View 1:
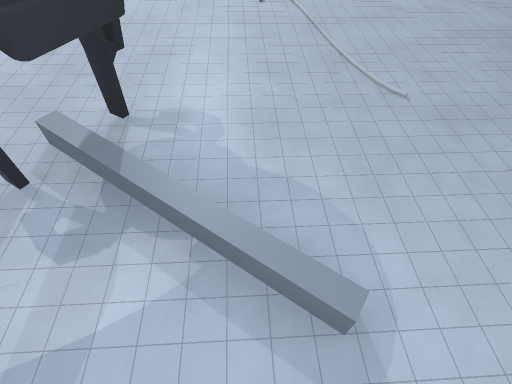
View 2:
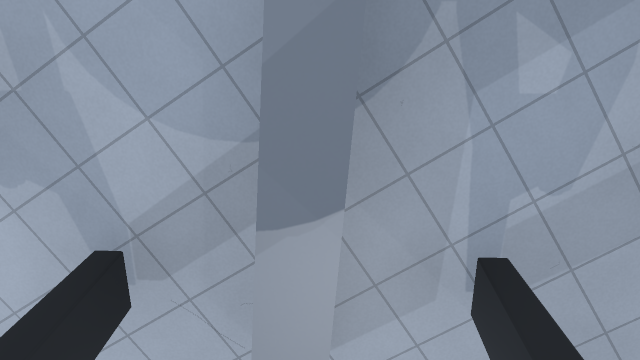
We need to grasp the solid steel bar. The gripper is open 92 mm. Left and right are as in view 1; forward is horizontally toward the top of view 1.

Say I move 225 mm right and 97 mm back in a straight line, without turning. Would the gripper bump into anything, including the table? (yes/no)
yes
